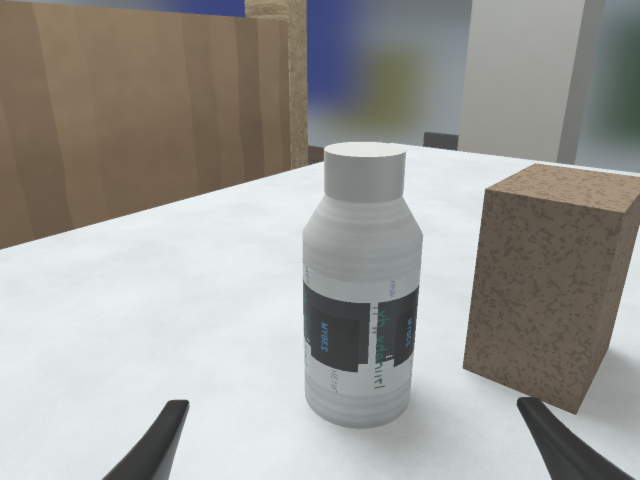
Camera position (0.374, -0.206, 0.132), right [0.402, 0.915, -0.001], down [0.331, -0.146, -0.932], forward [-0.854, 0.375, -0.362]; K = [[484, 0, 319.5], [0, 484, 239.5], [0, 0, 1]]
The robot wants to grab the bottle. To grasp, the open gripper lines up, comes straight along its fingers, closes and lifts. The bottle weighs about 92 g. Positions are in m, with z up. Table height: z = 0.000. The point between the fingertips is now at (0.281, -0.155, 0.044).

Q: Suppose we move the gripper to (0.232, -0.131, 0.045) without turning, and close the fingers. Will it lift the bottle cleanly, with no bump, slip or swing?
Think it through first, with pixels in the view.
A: Open fingertips: (231, 304) and (467, 303)
Their height above the table: 0.045 m
Way in: clear.
The fingers overlap it by 0.016 m from their tips.
Width at the pads: 0.040 m
Once gripped, the pads press on it about 20° from head-on.
Weight: about 92 g
Center of mass: (360, 296)
The pads can hold that.
Answer: Yes
